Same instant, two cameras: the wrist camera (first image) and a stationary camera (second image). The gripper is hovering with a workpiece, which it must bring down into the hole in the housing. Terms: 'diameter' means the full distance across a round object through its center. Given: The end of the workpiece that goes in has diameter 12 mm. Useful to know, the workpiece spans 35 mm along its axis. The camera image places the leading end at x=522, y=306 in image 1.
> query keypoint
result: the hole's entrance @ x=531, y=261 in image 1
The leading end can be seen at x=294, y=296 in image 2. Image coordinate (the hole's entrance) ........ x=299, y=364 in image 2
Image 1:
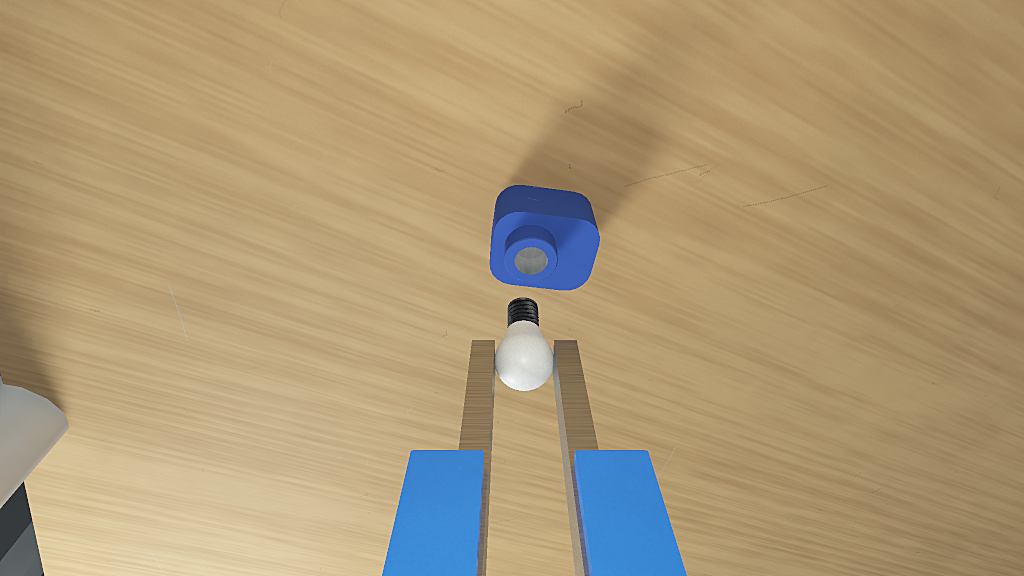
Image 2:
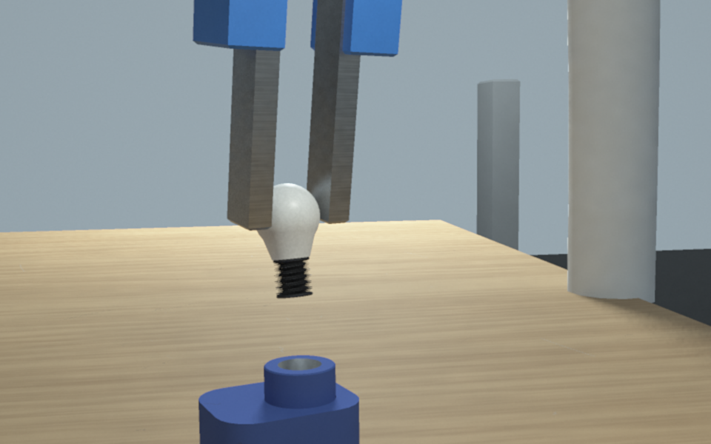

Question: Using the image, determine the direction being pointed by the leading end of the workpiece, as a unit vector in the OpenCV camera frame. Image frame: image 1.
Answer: [0.00, -0.72, 0.70]
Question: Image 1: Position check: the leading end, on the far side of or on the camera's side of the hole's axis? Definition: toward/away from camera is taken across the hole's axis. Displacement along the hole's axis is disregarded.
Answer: Far side
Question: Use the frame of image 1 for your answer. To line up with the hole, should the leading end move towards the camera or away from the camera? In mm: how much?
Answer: 8.1 mm towards
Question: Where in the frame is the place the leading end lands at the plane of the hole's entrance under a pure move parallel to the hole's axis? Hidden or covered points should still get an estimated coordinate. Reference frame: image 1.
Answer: x=521, y=277
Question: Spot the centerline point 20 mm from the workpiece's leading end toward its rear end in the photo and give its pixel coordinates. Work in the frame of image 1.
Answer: x=523, y=348
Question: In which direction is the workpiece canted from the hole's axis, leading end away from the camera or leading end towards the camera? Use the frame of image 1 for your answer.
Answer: Towards
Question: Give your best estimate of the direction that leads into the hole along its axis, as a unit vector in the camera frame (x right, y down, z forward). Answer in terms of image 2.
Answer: [0.01, 0.99, 0.11]
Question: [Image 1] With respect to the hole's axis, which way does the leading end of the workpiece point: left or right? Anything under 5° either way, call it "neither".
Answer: neither
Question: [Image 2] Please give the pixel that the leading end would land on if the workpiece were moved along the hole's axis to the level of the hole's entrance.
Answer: x=295, y=356
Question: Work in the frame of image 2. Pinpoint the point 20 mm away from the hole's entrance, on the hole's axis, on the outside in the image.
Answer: x=298, y=299
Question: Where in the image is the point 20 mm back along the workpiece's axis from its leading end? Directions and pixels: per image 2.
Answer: x=288, y=233
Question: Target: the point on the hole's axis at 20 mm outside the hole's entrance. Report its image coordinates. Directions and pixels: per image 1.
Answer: x=532, y=291
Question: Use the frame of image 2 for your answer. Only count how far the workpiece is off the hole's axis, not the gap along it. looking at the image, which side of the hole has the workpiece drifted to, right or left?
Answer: left
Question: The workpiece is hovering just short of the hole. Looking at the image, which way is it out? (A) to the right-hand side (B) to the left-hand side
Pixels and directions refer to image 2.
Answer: B
